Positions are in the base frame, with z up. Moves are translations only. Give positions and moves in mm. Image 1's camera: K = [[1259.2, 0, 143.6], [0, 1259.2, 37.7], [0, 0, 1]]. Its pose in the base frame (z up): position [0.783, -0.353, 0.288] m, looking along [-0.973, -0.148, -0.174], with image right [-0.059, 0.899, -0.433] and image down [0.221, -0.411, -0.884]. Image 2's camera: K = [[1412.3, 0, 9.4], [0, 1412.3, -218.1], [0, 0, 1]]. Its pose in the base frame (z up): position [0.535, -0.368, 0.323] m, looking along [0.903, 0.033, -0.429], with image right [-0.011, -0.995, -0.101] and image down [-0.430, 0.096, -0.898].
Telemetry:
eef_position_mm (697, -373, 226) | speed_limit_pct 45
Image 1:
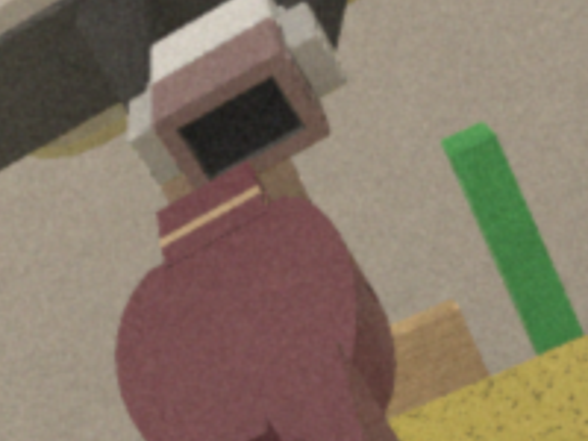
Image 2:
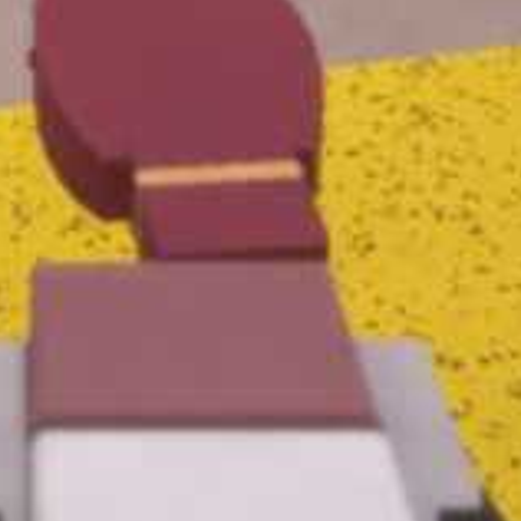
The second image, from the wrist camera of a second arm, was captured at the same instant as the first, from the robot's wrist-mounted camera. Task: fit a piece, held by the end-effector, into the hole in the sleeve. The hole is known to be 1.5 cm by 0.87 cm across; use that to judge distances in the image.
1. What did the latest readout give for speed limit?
45%

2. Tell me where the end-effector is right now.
(697, -373, 226)

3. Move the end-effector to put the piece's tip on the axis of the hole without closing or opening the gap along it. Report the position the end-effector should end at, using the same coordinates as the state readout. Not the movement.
(698, -366, 231)

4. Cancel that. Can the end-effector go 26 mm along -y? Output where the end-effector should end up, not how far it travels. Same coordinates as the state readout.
(697, -399, 226)
